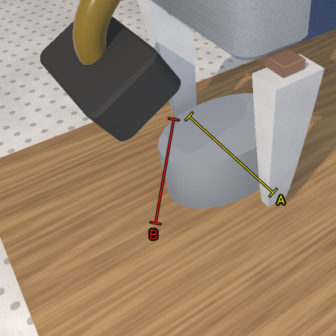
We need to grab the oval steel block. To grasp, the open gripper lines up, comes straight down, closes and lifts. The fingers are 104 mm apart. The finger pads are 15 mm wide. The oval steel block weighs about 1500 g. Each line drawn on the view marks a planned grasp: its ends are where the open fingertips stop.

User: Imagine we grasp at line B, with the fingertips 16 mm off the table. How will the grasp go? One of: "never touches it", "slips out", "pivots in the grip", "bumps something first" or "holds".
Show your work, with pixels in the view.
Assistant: Open fingertips: [173, 119] and [155, 223]
Way in: clear.
The fingers overlap it by 26 mm from their tips.
They meet a corner or a slope.
That's too steep for friction to hold.
Answer: slips out
